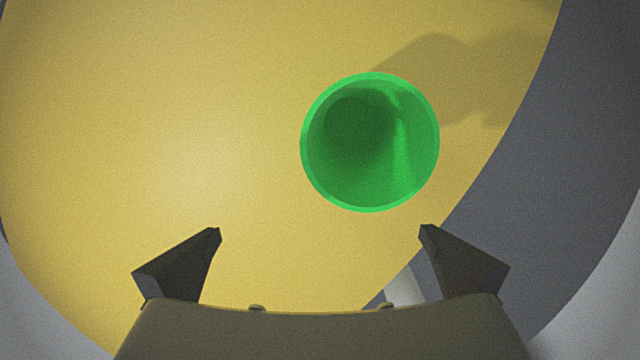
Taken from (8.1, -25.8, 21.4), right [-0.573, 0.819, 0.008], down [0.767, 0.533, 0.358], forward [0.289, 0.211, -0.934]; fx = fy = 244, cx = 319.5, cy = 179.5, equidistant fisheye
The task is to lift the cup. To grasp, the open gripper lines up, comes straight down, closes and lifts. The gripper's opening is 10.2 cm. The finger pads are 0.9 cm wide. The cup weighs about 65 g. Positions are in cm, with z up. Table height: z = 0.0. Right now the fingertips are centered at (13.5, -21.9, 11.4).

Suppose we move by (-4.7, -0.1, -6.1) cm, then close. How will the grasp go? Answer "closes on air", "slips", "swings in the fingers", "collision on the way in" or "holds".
holds

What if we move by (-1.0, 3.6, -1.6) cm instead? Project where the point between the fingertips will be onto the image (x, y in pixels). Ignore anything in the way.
(379, 236)

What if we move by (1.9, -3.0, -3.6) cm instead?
(263, 199)

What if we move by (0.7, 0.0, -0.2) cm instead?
(311, 242)
